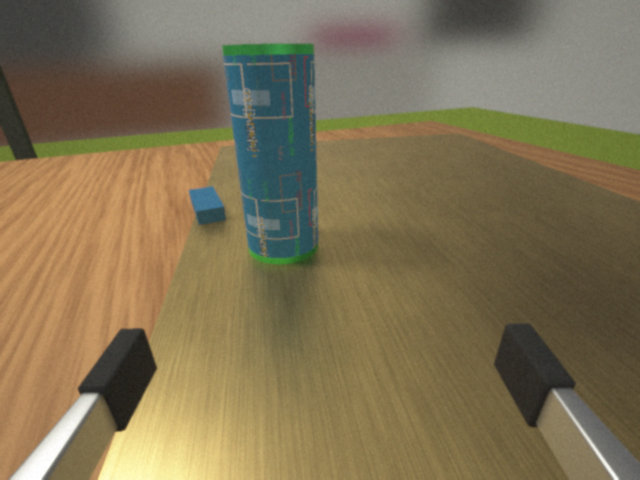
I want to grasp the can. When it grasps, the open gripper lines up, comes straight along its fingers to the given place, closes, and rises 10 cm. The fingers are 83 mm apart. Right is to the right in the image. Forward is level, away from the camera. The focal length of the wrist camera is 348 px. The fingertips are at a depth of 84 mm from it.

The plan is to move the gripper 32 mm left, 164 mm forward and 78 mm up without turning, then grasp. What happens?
The fingers miss it, and close on air.

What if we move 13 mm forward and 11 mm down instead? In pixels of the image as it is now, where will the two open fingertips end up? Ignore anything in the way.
(179, 342) and (470, 339)

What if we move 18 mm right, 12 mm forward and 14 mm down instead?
(245, 354) and (533, 350)

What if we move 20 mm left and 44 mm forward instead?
(150, 255) and (385, 252)

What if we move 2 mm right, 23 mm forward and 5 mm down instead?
(194, 302) and (466, 298)

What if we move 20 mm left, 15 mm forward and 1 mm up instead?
(103, 305) and (401, 301)

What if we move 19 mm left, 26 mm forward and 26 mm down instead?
(146, 348) and (389, 345)

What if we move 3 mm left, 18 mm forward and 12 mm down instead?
(176, 331) and (451, 328)

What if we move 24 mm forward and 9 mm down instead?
(191, 312) and (457, 309)
